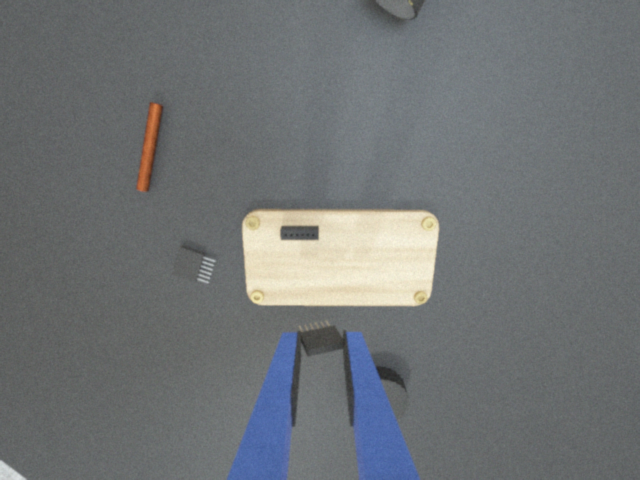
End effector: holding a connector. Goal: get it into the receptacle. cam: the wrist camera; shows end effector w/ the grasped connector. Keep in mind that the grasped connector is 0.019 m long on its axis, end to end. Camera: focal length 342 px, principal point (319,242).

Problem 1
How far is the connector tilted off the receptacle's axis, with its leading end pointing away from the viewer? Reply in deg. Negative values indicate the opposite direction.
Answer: -2.1
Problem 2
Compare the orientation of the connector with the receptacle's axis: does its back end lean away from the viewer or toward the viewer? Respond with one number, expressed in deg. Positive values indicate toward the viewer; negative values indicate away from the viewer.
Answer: -2.1
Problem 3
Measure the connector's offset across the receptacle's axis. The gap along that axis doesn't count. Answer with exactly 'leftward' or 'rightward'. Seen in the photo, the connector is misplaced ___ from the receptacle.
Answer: rightward
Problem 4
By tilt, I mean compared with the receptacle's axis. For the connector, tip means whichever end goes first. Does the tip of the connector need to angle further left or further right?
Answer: Further right
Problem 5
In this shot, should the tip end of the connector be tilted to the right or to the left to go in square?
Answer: It should be tilted to the right.
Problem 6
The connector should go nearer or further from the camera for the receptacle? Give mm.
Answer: Nearer, 36.8 mm.
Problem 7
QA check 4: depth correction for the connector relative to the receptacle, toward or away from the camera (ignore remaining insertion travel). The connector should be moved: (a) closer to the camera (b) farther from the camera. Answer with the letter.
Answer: a
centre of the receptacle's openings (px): (299,235)
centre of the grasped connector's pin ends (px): (312,323)
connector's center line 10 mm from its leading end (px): (319,336)
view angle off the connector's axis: 39.6 deg
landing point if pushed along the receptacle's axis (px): (313,306)
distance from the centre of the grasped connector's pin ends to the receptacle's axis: 38.0 mm
